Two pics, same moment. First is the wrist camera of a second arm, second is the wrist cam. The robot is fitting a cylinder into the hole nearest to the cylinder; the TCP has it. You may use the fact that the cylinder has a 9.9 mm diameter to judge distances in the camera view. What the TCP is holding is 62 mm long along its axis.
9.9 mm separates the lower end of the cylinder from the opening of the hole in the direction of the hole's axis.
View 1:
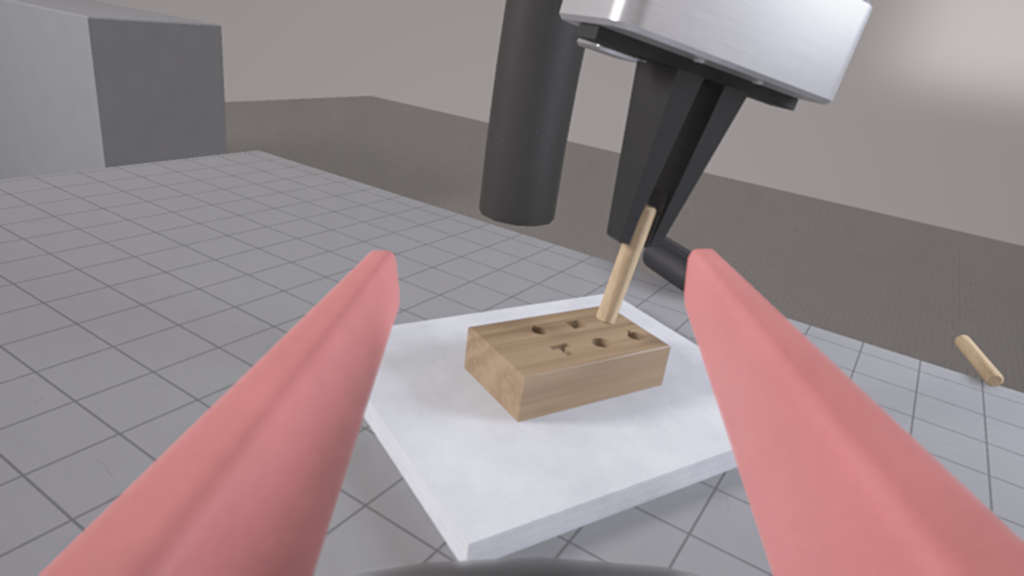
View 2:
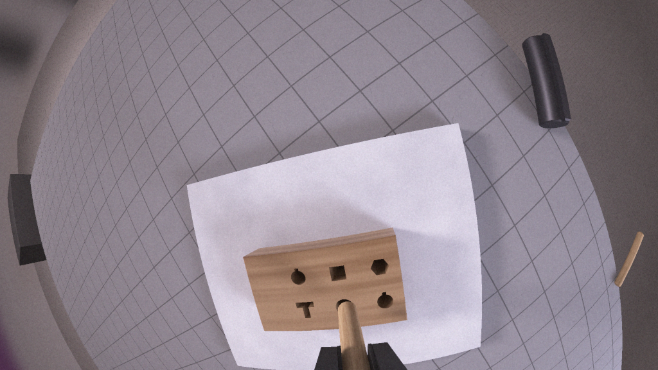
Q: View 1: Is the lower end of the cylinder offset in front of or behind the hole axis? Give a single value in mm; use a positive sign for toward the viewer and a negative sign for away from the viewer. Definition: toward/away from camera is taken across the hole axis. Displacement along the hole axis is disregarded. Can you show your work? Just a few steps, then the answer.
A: View 1: tip at [604, 320], hole at [601, 342]
View 2: tip at [347, 308], hole at [344, 306]
Let g be the gap along the axis, d the offset away from view 1's camera, and s the offset to the right in view 1
s ≈ -0.3 mm
In view 1 it looks 11.1 mm out along the axis: 0.9 g + 0.44 d = 11.1
In view 2 it looks 0.6 mm out along the axis: 0.48 g - 0.82 d + 0.31 s = 0.6
Solving: g = 9.9 mm, d = 5.0 mm
Final answer: -5.0
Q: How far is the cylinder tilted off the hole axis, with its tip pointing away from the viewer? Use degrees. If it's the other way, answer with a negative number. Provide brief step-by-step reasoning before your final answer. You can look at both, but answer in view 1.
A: Tip at [604, 320]
50 mm back along its center line: [638, 228]
If it were straight, that would be at [623, 226]
The difference has a component of 2.9 px away from the viewer
At about 0.57 px/mm, that's 2.9 / 0.57 = 5.1 mm
Its back end leans asin(5.1 / 50) = 6° that way, so its tip points toward the viewer
Final answer: -6
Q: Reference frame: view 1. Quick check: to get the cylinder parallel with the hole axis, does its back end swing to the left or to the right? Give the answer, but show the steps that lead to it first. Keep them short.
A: Tip at [604, 320]
50 mm back along its center line: [638, 228]
If it were straight, that would be at [623, 226]
The difference has a component of 15.6 px to the right
At about 2.11 px/mm, that's 15.6 / 2.11 = 7.4 mm
Its back end leans asin(7.4 / 50) = 9° that way, so its tip points to the left
Final answer: left
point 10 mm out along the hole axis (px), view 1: [604, 324]
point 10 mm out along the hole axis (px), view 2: [342, 315]
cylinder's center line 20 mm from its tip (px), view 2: [350, 328]
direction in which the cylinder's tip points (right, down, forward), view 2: [0.00, 0.00, 1.00]
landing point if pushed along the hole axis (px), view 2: [349, 300]
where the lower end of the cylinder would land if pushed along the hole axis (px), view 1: [601, 338]
